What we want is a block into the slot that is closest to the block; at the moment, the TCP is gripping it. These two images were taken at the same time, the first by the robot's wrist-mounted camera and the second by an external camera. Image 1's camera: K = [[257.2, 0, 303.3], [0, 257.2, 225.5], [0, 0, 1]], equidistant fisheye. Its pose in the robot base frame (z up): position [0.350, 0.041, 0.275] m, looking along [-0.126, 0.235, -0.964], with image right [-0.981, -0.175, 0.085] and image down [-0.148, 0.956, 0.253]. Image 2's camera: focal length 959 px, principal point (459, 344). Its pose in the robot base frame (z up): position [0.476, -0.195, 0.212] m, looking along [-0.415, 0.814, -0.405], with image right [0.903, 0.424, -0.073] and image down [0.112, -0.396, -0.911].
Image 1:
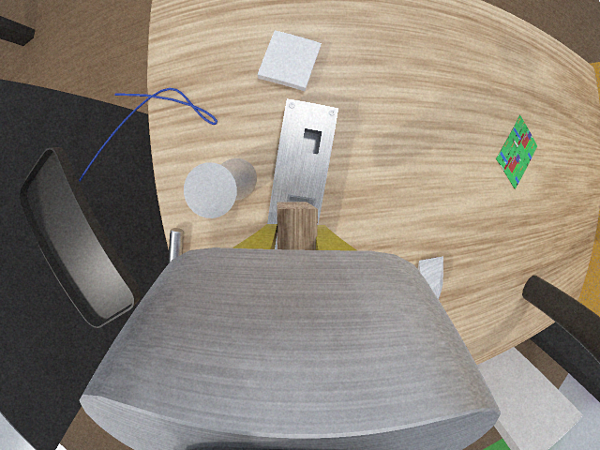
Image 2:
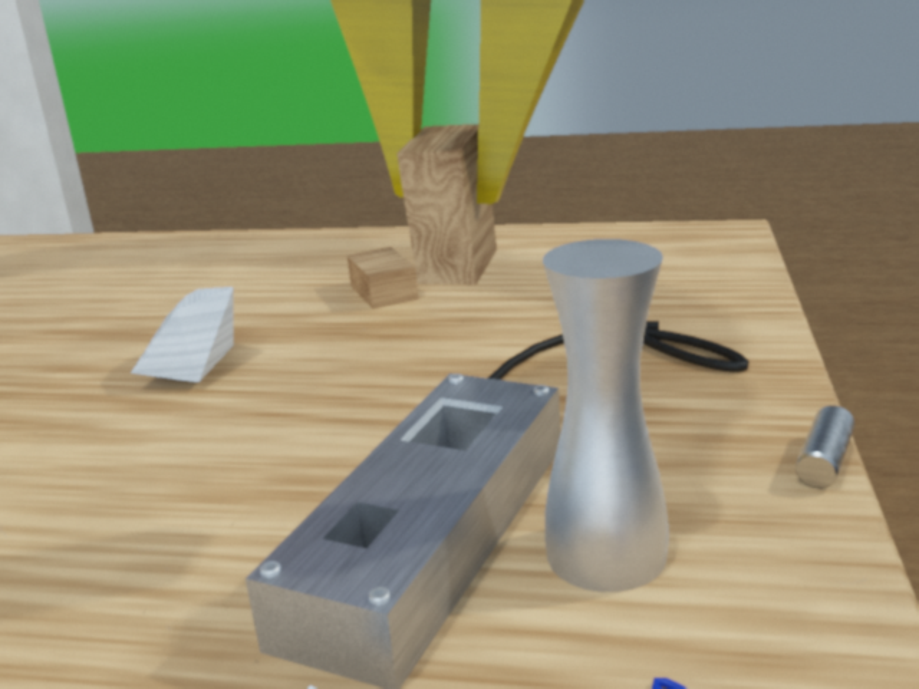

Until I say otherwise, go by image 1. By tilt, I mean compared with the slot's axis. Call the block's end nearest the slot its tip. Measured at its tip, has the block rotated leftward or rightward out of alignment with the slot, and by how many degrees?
Leftward, 1.7°

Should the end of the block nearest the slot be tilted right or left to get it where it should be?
right

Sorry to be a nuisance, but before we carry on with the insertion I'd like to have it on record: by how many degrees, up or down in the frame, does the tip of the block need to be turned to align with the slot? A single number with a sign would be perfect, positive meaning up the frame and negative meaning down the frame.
+4.7°

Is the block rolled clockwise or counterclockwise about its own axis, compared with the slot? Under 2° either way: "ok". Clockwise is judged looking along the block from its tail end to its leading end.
Counterclockwise

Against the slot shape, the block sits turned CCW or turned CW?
CCW

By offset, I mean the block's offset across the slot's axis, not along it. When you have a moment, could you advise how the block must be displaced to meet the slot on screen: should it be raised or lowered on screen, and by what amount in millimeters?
Lowered, 8.9 mm

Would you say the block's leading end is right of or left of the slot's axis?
Left

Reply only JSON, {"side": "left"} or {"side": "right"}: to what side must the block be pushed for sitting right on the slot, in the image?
{"side": "right"}
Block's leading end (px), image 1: (291, 222)
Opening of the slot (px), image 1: (299, 214)
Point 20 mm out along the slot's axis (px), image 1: (300, 219)
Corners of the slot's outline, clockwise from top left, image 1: (289, 196), (314, 200), (308, 232), (284, 228)
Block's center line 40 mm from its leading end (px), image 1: (296, 234)
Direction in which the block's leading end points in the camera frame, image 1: [-0.11, -0.17, 0.98]
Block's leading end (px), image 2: (458, 266)
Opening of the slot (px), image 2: (452, 423)
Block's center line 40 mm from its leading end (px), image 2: (443, 153)
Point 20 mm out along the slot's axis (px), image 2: (448, 375)
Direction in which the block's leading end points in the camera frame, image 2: [0.12, 0.88, 0.47]
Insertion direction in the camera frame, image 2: [0.07, 0.91, 0.41]
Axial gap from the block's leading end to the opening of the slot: 66.5 mm
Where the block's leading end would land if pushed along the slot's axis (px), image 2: (471, 436)
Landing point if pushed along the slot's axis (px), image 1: (288, 205)

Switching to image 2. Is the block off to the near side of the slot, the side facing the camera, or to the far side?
near
